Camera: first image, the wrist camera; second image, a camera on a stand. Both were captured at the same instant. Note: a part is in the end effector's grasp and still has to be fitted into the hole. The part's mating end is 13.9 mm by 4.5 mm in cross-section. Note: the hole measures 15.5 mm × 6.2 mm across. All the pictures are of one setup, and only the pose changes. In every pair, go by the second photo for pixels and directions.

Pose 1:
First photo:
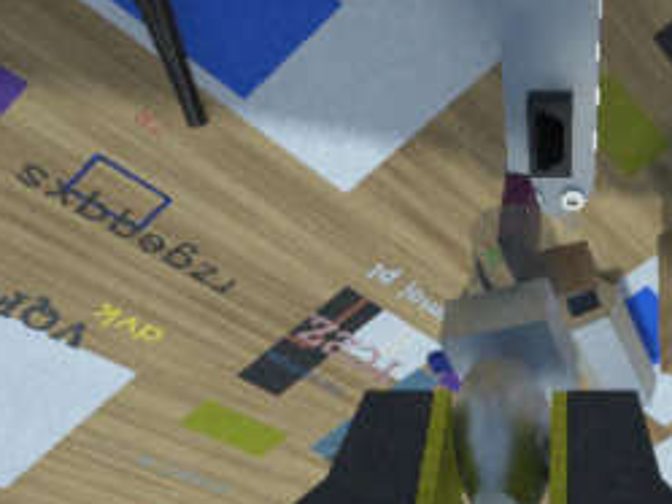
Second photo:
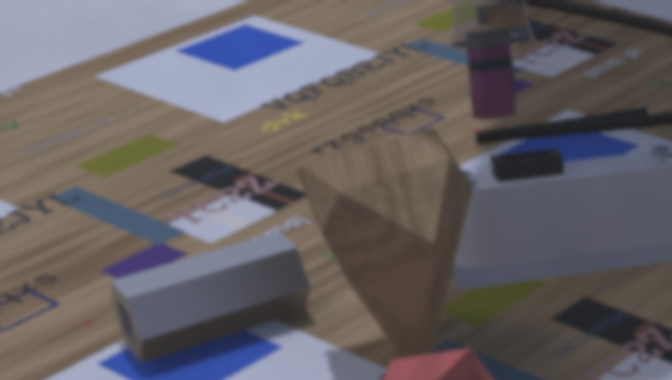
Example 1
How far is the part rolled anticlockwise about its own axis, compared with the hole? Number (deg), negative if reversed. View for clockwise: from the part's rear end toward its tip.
17
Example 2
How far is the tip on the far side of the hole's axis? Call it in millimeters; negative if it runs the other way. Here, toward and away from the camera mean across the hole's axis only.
4.0
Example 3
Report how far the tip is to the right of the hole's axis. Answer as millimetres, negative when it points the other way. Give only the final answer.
-7.1
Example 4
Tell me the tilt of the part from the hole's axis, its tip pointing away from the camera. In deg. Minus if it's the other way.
0

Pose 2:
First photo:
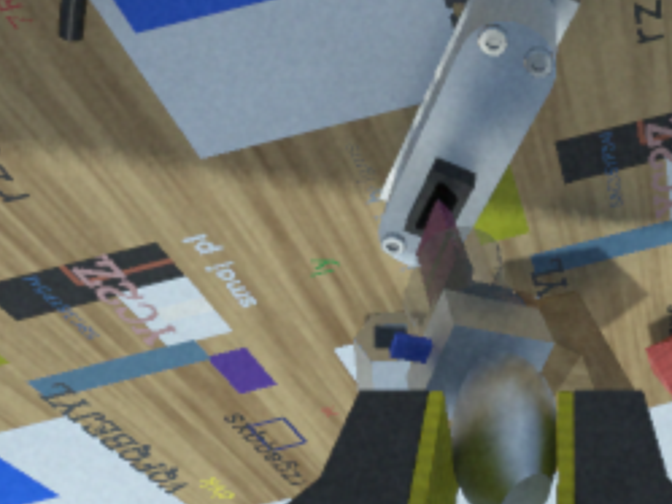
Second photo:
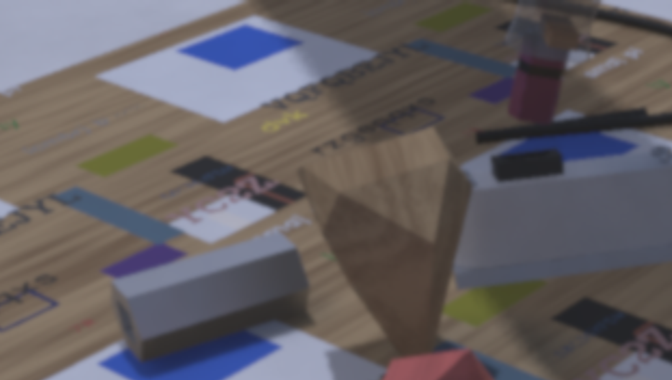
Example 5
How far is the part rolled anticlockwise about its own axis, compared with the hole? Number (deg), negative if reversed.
1
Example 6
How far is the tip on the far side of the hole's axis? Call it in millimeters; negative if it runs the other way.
0.6
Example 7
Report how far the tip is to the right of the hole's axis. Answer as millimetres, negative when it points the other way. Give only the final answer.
2.4
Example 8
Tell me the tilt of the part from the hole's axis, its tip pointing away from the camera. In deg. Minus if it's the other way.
9
